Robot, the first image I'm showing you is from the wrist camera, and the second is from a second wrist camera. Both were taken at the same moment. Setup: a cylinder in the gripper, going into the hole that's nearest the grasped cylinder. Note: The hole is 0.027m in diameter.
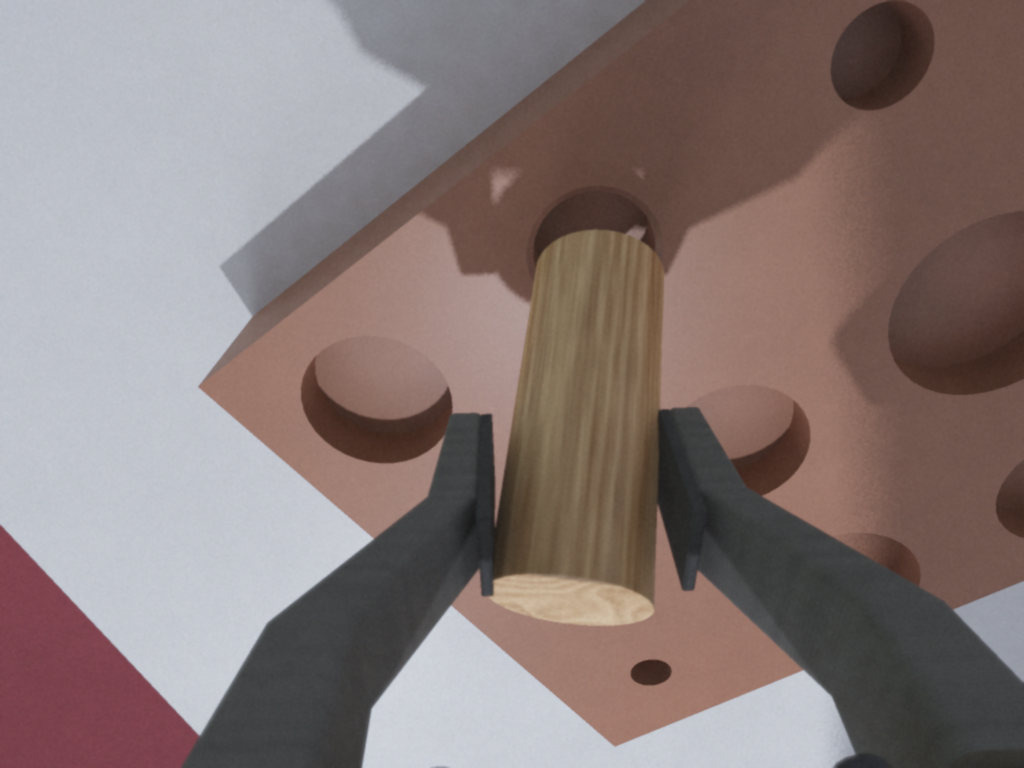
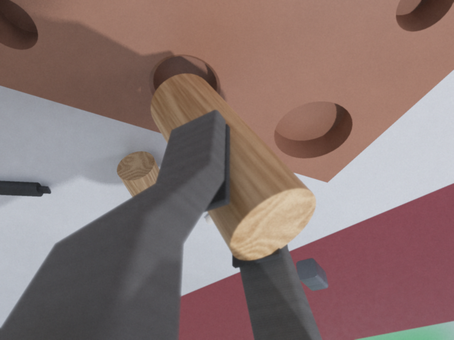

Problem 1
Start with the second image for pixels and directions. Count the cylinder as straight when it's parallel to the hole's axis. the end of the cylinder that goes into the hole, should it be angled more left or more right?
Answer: right
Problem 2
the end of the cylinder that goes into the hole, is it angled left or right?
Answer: left
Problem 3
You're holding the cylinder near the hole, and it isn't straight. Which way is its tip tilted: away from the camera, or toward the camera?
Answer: away
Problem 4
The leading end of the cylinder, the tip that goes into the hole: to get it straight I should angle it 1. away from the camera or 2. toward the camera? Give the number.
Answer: 2
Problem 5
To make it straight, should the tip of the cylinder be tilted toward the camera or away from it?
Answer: The tip should be tilted 12.7° toward the camera.
